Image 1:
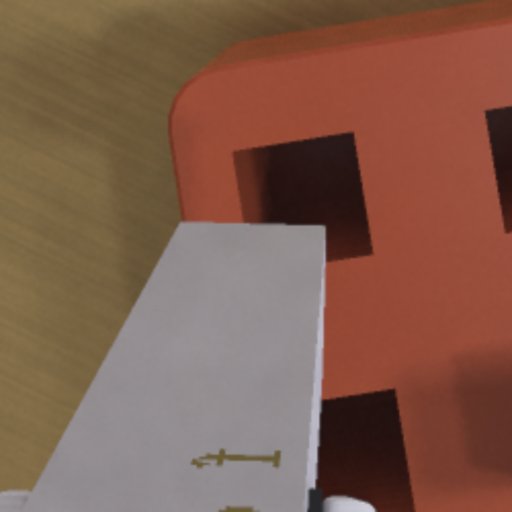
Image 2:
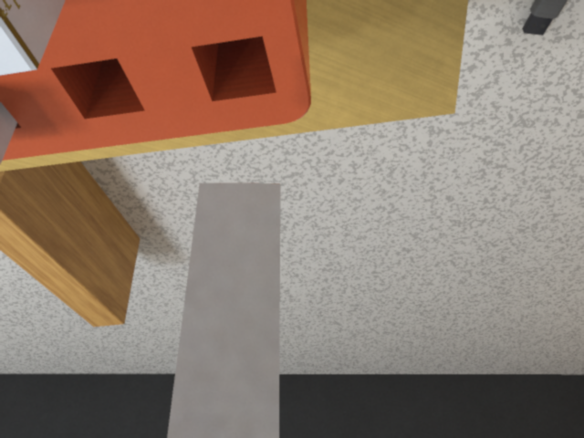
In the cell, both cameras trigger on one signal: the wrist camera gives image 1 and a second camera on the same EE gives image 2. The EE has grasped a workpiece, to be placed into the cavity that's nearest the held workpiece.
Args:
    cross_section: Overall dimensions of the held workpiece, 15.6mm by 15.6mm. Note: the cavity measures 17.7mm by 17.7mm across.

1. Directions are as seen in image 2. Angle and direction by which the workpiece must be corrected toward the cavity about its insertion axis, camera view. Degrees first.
11° counterclockwise

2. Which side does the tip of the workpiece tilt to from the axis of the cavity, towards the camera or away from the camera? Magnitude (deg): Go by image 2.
1 deg away

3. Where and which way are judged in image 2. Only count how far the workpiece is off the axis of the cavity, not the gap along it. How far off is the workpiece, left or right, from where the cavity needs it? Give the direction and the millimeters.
3.4 mm right

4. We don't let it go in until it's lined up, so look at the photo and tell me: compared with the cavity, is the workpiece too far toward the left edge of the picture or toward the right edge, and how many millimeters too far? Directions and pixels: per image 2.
Toward the right edge, 3.4 mm

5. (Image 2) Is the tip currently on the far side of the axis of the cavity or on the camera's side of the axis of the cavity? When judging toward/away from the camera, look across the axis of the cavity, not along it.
camera's side

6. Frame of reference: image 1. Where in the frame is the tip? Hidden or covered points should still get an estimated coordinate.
[251, 295]

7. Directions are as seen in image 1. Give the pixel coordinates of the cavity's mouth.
[302, 202]

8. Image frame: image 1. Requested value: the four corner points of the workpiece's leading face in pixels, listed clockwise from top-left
[187, 226], [320, 230], [316, 364], [183, 360]

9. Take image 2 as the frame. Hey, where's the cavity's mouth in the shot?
[235, 70]

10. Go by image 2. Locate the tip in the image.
[242, 205]

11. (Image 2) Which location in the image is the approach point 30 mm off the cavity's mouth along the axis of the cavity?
[229, 159]

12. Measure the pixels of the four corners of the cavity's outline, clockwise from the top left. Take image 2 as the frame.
[191, 46], [262, 36], [276, 92], [212, 101]

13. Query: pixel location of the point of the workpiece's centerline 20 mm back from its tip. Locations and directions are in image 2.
[237, 291]

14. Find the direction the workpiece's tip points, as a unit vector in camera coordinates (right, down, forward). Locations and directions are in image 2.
[-0.01, -0.81, 0.59]

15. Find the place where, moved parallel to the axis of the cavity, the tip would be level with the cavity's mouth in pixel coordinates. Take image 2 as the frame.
[249, 68]

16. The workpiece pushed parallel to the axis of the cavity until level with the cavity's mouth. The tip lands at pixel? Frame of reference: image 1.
[277, 207]

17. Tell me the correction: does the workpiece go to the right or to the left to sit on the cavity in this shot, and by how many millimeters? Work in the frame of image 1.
To the right, 3.6 millimeters
